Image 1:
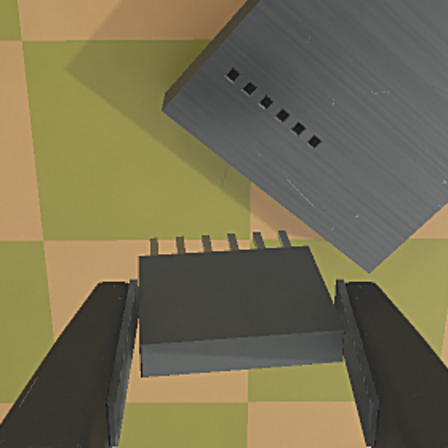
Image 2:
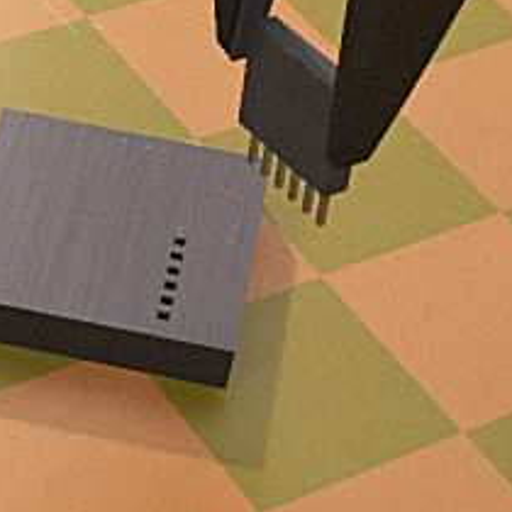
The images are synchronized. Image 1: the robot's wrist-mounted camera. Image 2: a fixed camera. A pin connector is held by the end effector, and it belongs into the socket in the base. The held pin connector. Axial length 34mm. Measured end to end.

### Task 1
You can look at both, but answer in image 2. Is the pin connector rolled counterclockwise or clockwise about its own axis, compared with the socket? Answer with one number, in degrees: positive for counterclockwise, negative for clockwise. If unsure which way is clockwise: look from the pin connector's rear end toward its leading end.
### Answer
41
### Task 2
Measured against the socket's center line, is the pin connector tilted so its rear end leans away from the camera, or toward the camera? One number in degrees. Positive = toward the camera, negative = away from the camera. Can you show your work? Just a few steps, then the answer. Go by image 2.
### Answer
If it were straight, the pin connector would be seen about 51° from end-on
It's seen about 55° from end-on
Its rear end leans 55 - 51 = 4° away from the camera, so its leading end points toward the camera
Final answer: -4
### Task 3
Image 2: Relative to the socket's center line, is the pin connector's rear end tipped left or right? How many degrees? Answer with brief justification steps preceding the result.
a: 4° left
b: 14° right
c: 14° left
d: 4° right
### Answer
Leading end at [285, 192]
30 mm back along its center line: [304, 71]
If it were straight, that would be at [314, 79]
The difference has a component of 11.0 px left
At about 4.94 px/mm, that's 11.0 / 4.94 = 2.2 mm
Its rear end leans asin(2.2 / 30) = 4° that way, so its leading end points right
Final answer: a
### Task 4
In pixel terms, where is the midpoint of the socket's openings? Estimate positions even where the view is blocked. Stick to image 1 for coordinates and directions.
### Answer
[274, 109]
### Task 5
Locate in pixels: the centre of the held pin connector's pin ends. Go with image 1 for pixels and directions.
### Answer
[218, 237]
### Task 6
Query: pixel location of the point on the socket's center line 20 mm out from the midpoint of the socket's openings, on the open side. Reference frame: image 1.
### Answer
[282, 144]
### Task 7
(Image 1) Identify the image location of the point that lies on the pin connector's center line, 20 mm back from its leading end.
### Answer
[231, 299]
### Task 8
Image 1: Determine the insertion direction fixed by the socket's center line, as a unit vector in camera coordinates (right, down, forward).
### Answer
[0.00, -0.35, 0.94]
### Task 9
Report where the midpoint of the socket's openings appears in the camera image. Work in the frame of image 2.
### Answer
[171, 277]
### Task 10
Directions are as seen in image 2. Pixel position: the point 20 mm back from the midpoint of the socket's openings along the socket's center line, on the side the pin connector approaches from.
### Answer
[185, 211]
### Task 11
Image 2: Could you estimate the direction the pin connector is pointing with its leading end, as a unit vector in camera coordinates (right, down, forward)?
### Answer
[-0.01, 0.70, 0.72]
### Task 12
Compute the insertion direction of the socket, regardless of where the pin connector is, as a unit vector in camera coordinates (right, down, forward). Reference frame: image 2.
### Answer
[-0.07, 0.62, 0.78]
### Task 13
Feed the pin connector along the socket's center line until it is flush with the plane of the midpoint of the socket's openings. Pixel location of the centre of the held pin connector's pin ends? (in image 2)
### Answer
[259, 294]
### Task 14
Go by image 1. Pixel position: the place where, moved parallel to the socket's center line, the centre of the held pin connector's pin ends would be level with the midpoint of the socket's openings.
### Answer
[217, 170]
